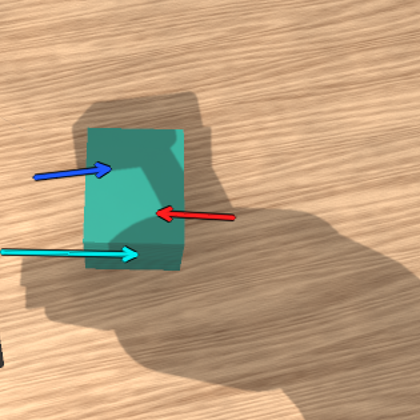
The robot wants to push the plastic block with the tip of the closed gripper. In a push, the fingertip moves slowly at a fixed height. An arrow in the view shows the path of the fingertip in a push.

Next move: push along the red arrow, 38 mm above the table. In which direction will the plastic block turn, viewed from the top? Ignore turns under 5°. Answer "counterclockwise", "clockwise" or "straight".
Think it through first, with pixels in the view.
The push goes from (233, 217) to (159, 213).
In the view, it goes mostly left.
The center of mass is at (134, 199). Projected to the push's height, it's at (134, 188).
The push's line passes below the center of mass.
Pushing left, below the center of mass, turns it clockwise.
Answer: clockwise
